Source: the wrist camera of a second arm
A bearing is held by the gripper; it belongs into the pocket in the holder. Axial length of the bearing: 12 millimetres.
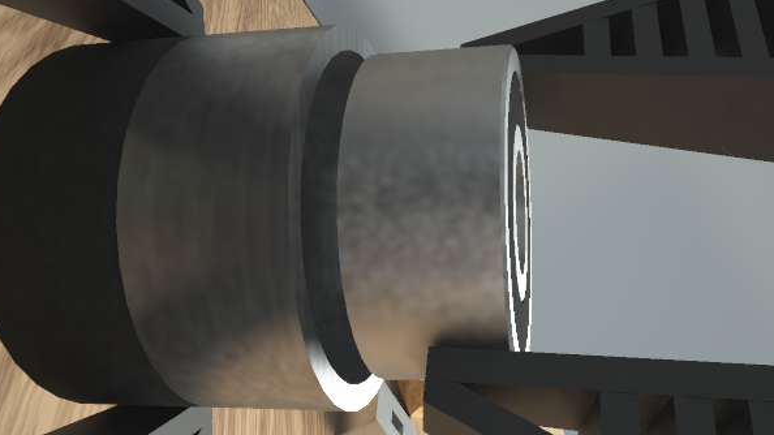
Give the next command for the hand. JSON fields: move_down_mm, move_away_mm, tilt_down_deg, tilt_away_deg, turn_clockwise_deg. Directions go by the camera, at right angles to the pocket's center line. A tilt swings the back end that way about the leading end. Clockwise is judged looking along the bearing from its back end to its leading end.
{"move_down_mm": 0.0, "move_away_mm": 0.0, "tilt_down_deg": 0, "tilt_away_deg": 0, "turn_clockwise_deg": 0}
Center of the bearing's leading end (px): (389, 215)
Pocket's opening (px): (362, 216)
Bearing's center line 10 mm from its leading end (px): (503, 212)
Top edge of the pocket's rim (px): (359, 54)
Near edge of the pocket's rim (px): (300, 217)
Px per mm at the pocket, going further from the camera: 3.3
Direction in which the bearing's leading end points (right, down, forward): [-0.98, 0.03, 0.19]
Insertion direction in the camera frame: [-0.98, 0.03, 0.19]
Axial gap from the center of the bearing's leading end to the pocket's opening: 2.4 mm
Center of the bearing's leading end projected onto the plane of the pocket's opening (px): (362, 216)
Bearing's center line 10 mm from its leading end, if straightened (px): (503, 212)
